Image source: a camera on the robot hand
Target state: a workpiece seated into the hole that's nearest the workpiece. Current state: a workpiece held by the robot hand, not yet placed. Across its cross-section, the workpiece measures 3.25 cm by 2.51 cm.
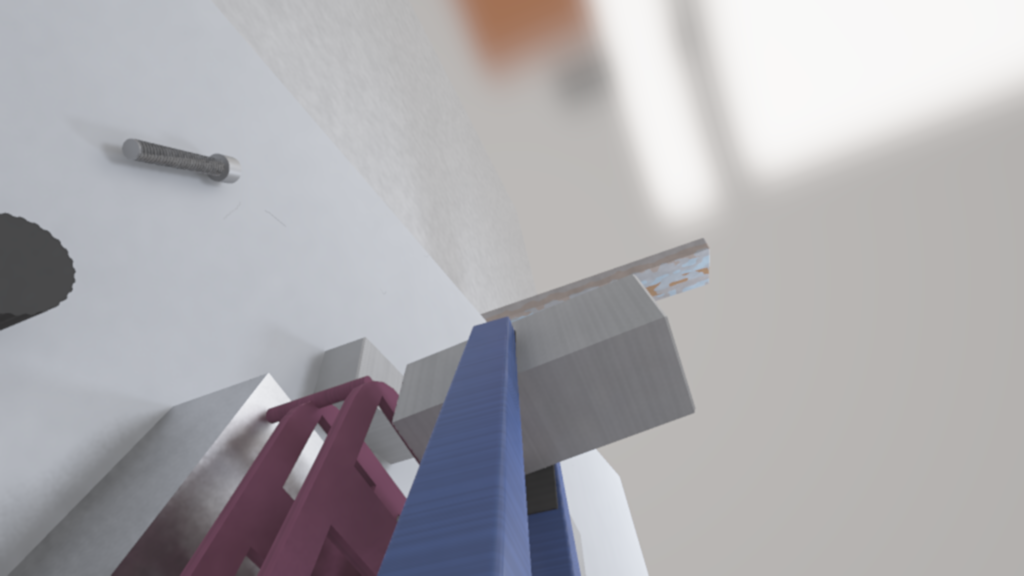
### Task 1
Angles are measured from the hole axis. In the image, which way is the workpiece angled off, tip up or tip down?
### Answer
Tip down
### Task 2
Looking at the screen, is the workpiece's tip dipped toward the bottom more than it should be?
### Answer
Yes
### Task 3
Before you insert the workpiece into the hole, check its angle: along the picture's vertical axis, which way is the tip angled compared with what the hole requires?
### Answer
Down
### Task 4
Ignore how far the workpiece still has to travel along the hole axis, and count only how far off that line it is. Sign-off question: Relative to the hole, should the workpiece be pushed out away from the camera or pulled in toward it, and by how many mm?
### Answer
In toward the camera, 1 mm
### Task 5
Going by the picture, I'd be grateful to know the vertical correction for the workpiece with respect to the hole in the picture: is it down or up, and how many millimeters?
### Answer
Down, 8 mm
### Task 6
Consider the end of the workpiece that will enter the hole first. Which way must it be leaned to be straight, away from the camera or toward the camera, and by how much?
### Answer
Away from the camera, 3.1°
